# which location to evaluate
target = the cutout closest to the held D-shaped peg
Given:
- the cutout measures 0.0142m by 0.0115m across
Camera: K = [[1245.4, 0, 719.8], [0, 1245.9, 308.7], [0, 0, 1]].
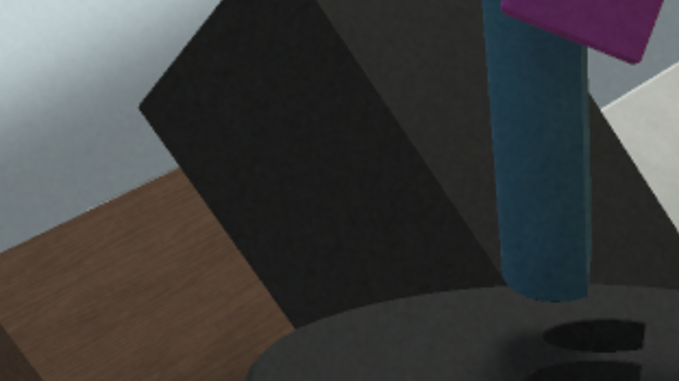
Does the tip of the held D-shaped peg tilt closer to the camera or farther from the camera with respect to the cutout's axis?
farther

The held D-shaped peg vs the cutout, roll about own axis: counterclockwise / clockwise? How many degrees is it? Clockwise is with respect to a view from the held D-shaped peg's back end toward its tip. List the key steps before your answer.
Across its tip, its midline runs from (514, 270) to (601, 271)
Matched to the cutout, that would run from (514, 269) to (601, 272)
So it's rolled about 1° counterclockwise
Answer: counterclockwise, 1°

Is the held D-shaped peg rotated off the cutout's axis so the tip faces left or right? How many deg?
right, 1°
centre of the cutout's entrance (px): (605, 334)
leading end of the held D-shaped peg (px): (558, 271)
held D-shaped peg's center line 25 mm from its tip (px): (549, 68)
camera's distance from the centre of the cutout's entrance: 14.3 cm
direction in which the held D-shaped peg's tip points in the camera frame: [-0.04, 0.80, 0.60]
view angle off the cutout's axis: 74°
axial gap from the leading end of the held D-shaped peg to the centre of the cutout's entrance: 7.3 mm
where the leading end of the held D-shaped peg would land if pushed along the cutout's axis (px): (558, 333)
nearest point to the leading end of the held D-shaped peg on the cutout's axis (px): (605, 271)
